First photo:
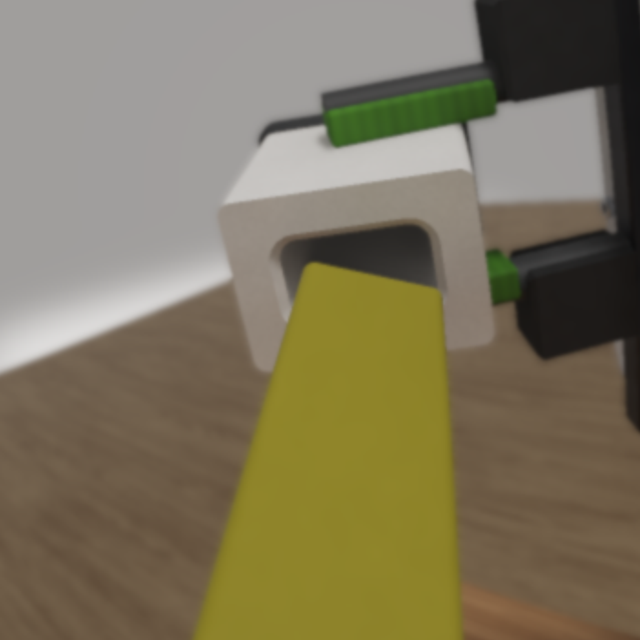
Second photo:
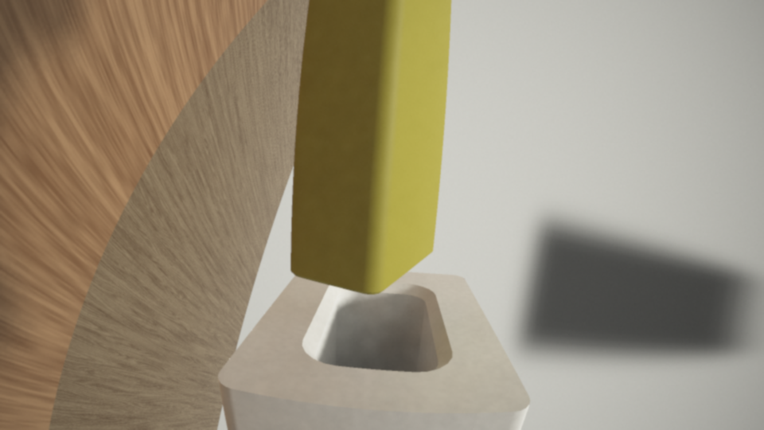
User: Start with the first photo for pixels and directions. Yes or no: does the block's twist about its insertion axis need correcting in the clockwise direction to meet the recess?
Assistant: No
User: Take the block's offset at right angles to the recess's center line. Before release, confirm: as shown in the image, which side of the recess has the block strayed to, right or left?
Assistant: Right
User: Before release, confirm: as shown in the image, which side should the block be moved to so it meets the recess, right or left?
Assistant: Left
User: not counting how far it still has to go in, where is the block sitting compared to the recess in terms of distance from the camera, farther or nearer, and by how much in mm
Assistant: farther, 1.1 mm
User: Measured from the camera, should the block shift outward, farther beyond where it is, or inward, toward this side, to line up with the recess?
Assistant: Inward
